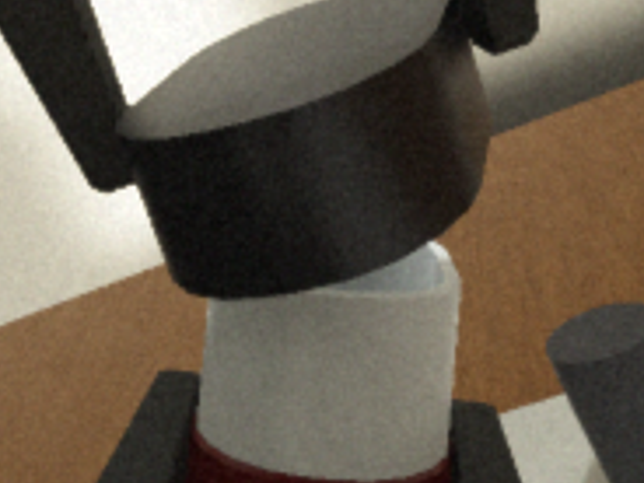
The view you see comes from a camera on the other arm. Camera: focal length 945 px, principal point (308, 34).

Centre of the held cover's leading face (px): (341, 182)
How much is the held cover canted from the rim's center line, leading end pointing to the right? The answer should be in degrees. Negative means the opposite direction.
22
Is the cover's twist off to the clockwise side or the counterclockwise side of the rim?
clockwise
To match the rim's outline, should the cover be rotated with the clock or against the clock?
against
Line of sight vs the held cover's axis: 70°
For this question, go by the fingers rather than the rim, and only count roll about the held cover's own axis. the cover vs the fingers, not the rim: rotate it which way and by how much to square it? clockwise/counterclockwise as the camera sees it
counterclockwise, 23°
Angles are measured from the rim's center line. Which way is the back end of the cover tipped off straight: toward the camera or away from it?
The back end is tipped toward the camera.
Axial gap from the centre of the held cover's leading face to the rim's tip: 12.1 mm
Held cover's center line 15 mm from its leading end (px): (303, 67)
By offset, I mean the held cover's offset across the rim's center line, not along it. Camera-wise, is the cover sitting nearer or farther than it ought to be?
nearer
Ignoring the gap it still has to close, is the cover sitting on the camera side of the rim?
Yes
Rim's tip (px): (337, 253)
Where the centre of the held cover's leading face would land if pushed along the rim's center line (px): (332, 283)
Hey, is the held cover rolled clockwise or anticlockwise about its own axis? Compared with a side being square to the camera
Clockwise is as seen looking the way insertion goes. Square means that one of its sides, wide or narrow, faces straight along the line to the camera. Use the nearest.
Clockwise
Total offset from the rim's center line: 17.9 mm
